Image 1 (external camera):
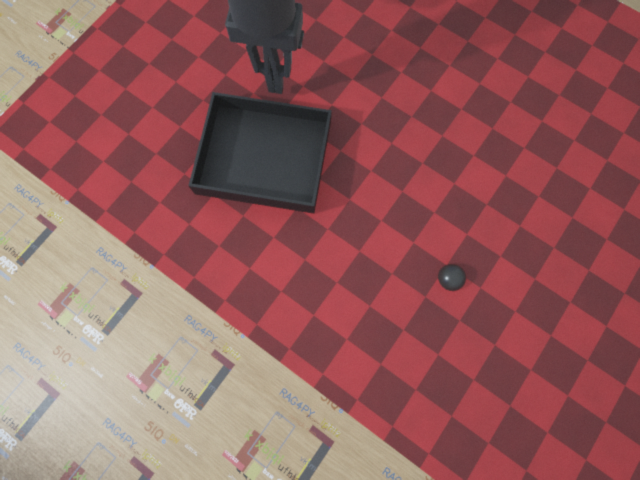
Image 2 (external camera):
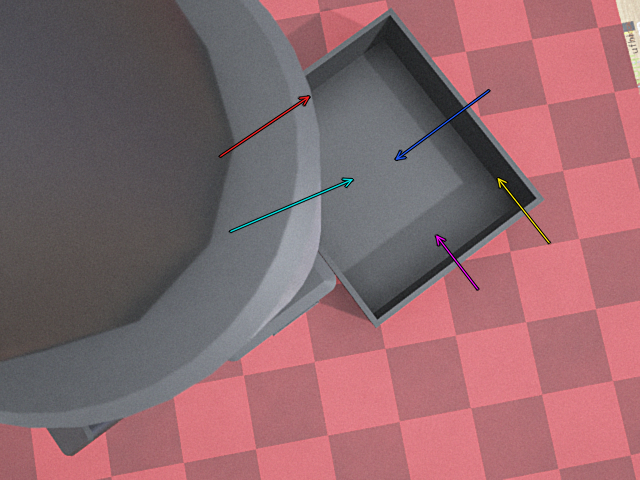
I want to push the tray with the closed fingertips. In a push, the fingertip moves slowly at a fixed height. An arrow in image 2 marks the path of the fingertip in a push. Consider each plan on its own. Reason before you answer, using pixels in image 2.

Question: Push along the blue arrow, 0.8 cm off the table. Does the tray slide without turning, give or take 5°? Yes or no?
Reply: Center of mass: (378, 171)
Path: (488, 90) to (396, 159)
The line of the push goes through the center of mass.
That leaves almost no lever to turn it.
Answer: Yes

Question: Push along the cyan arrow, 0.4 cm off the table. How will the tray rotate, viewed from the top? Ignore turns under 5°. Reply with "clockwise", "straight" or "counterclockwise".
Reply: Center of mass: (378, 171)
Path: (230, 231) to (351, 179)
Looking along the push, its line passes 0.3 cm left of the center of mass.
That leaves almost no lever to turn it.
Answer: straight

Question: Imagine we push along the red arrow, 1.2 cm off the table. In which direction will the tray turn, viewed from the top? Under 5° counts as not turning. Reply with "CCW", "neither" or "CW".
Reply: Center of mass: (378, 171)
Path: (220, 156) to (308, 97)
Looking along the push, its line passes 7.8 cm left of the center of mass.
Pushing on the left turns it clockwise.
Answer: CW
